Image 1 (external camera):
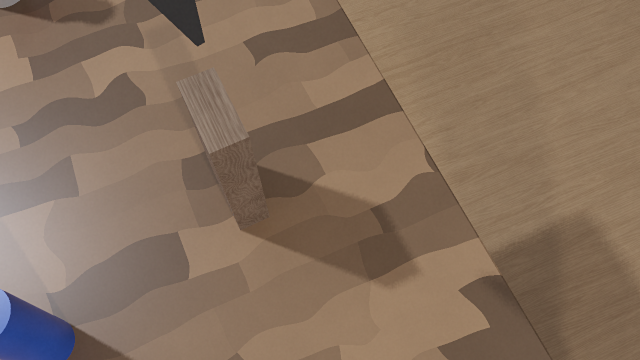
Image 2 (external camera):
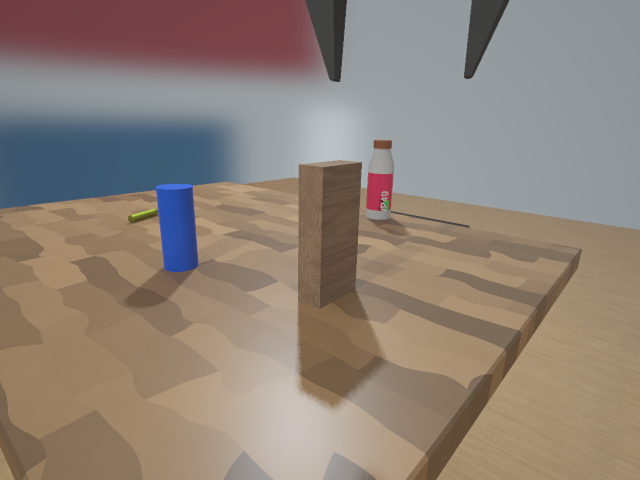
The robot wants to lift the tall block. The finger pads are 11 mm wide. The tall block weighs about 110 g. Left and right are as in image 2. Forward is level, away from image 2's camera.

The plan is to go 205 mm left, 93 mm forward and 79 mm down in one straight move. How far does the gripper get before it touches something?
All the way
